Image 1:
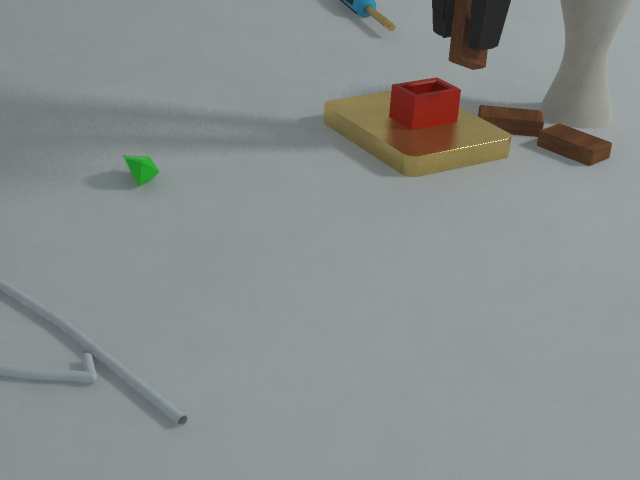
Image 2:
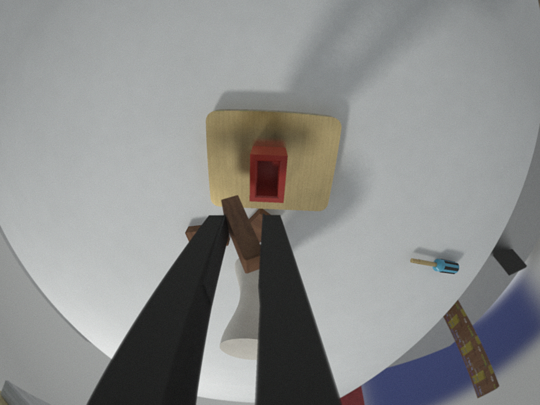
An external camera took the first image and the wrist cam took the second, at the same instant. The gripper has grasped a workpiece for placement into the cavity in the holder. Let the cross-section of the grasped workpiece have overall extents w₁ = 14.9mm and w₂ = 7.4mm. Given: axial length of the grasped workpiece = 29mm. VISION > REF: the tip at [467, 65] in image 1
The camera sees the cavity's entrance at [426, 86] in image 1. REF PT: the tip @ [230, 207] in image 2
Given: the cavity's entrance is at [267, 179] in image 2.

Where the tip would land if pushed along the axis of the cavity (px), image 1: [463, 96]
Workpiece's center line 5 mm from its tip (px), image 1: [468, 53]
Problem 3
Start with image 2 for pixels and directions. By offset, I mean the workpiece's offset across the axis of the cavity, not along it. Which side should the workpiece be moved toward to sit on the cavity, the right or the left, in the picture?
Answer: right
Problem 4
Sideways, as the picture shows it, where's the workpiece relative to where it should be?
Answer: Too far left
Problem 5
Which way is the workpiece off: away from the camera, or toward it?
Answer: away
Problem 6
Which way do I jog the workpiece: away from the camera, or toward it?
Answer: toward
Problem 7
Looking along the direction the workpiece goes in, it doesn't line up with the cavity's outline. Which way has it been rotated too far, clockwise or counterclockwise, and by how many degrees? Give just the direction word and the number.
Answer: counterclockwise 4
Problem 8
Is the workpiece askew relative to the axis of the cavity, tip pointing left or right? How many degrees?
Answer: Left, 28°
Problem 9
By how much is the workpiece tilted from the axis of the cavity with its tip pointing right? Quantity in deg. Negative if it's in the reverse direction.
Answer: -28
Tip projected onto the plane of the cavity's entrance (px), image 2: [235, 192]
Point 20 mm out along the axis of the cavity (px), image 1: [431, 42]
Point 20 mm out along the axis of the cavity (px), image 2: [266, 200]
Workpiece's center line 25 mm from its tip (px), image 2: [250, 256]
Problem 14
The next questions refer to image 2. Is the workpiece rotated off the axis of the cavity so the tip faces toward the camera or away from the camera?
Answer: Toward
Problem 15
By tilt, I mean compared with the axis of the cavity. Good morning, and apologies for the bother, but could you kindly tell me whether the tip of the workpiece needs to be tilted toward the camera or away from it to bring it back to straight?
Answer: Away
